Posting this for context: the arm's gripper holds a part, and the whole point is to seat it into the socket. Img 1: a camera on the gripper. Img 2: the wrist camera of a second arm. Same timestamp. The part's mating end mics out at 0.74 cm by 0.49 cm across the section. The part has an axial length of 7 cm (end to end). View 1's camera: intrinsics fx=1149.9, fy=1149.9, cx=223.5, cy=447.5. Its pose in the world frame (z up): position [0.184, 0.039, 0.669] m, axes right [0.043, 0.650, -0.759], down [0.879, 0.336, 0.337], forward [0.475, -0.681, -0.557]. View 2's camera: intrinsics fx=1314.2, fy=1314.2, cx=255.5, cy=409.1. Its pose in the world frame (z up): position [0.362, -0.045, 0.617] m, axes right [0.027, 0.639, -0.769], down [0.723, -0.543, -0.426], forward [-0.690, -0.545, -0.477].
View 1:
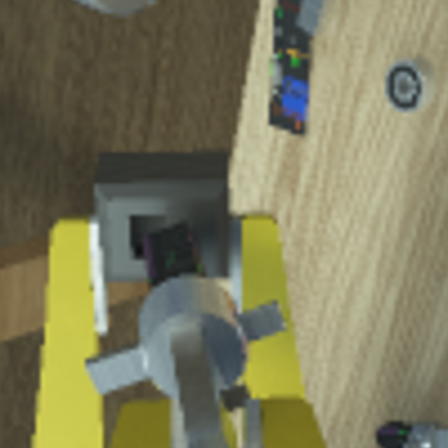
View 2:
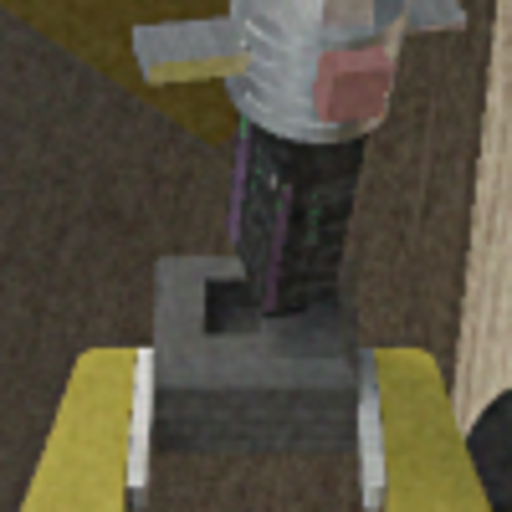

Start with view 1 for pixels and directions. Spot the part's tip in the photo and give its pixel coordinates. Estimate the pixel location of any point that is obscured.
[174, 250]
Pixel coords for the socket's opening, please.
[148, 237]
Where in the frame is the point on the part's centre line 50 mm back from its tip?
[203, 391]
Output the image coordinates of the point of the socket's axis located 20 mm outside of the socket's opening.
[144, 291]
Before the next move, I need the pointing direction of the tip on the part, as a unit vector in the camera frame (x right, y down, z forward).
[-0.12, -0.54, 0.83]
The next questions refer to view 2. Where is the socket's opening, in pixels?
[232, 305]
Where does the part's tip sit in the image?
[273, 295]
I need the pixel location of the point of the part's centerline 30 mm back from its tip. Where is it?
[307, 78]
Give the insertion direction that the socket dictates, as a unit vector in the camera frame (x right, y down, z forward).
[0.00, 0.58, 0.81]
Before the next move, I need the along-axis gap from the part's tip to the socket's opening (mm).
3.1 mm
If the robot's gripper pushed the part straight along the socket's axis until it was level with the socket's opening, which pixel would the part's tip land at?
[272, 312]
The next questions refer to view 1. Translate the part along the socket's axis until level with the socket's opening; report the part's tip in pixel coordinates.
[174, 242]
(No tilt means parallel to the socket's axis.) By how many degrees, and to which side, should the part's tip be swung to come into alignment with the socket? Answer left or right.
5.4 degrees, right
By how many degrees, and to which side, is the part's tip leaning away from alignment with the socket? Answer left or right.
5.4 degrees, left
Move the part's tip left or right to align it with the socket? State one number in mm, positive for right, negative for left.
-4.7
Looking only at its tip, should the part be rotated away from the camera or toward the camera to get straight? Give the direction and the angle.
Toward the camera, 3.8°
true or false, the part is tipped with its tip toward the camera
false
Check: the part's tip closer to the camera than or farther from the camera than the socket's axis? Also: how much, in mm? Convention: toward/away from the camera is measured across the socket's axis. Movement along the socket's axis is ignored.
farther, 0.6 mm
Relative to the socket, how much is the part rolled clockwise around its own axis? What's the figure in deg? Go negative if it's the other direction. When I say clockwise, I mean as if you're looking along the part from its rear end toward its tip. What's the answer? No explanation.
-17.4
